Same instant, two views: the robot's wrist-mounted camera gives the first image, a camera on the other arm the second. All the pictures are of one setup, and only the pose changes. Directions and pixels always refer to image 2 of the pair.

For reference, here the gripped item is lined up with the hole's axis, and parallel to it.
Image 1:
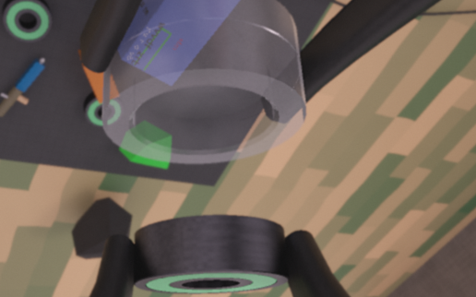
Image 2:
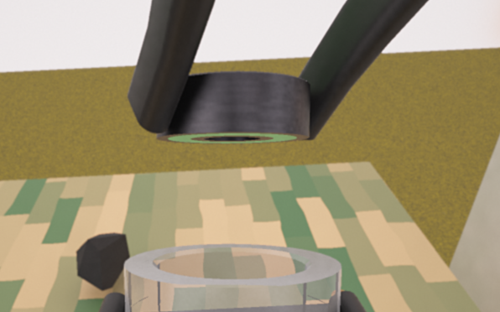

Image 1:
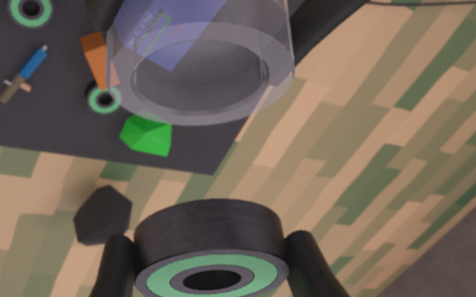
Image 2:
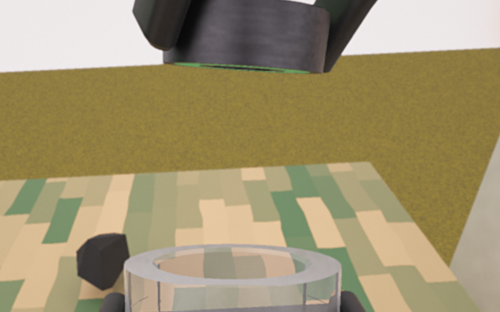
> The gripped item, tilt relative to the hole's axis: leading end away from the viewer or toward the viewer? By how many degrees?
10.7° away

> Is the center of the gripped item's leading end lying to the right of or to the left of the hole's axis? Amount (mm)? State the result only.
2.2 mm right

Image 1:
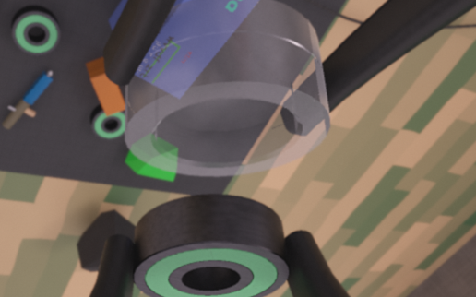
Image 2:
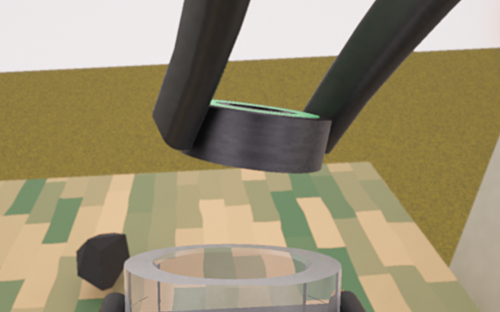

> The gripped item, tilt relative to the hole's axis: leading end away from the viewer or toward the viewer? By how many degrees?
11.1° away

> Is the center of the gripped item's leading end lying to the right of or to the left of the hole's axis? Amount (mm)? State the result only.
4.1 mm right
